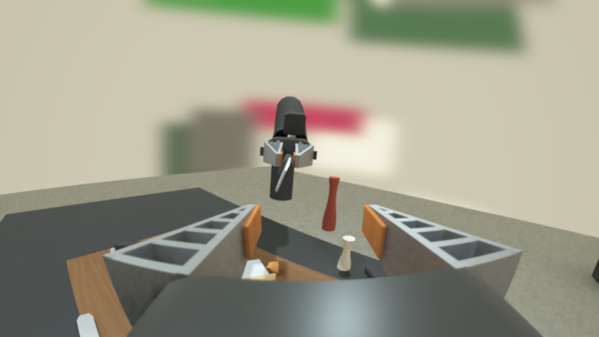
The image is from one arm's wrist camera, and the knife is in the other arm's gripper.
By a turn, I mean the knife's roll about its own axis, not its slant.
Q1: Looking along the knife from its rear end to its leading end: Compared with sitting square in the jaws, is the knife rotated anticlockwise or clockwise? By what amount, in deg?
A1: 20° anticlockwise

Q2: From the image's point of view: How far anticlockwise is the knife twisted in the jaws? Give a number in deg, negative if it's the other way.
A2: -20

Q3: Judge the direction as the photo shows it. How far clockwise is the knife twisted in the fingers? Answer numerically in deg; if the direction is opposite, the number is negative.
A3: 20
